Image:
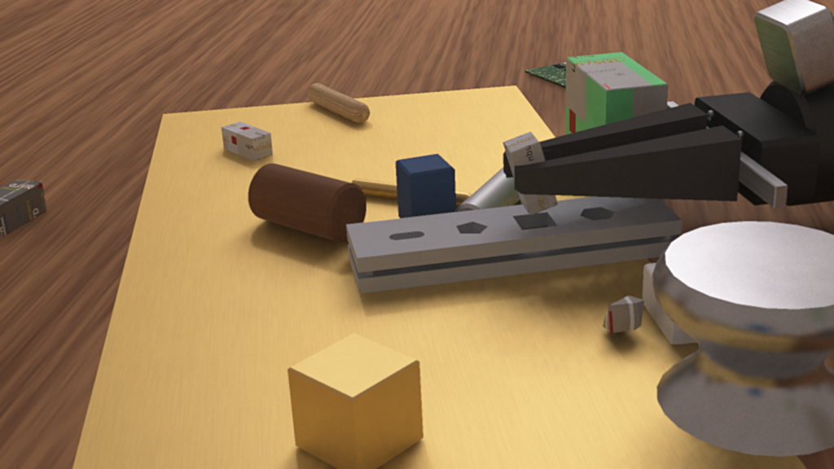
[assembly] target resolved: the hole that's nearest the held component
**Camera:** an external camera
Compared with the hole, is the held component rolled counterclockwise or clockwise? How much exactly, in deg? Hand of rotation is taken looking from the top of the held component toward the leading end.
0°

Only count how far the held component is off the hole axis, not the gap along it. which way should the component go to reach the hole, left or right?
left

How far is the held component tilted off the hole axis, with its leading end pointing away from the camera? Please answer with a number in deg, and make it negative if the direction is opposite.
7

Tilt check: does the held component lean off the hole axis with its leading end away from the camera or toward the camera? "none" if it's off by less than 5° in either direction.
away

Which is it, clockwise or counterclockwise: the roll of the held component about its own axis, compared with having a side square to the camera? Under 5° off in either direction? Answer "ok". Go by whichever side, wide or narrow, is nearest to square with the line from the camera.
counterclockwise

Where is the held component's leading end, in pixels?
x=539, y=204

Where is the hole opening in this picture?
x=534, y=220

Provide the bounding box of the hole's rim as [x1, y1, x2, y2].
[512, 212, 557, 230]

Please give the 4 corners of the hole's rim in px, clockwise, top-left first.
x=512, y=216, x=547, y=212, x=557, y=225, x=522, y=230

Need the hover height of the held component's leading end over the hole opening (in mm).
8 mm

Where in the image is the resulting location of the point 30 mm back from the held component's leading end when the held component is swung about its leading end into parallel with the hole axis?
x=539, y=147

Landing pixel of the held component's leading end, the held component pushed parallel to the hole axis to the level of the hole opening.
x=539, y=220
